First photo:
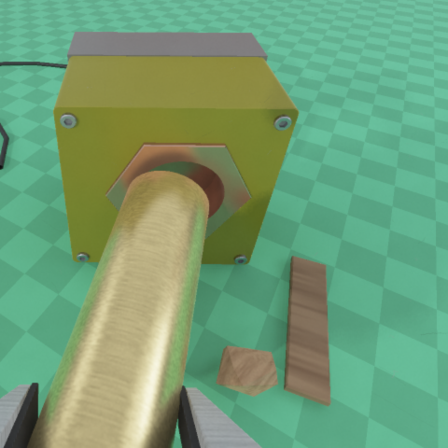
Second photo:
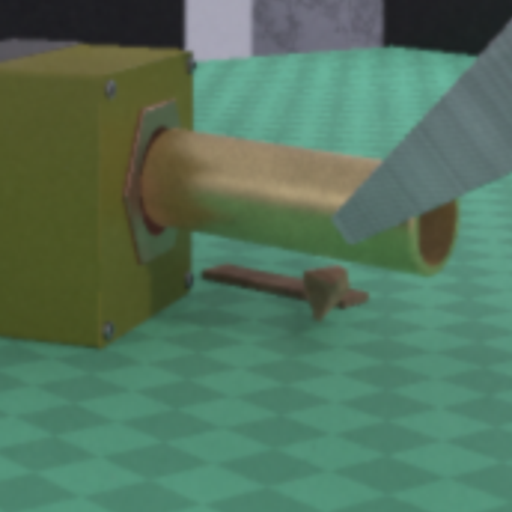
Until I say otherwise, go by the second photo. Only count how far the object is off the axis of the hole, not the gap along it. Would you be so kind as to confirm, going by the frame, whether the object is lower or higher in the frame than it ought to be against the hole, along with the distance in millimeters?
Higher, 1.6 mm
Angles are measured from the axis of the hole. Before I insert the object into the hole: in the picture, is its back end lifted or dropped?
Dropped
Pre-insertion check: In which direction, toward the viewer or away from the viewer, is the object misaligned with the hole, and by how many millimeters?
Toward the viewer, 5.8 mm
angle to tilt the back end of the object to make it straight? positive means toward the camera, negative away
-14°
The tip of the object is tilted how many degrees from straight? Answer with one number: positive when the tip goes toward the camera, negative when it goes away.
-14°
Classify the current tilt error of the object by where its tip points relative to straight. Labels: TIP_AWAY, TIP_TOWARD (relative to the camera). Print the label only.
TIP_AWAY
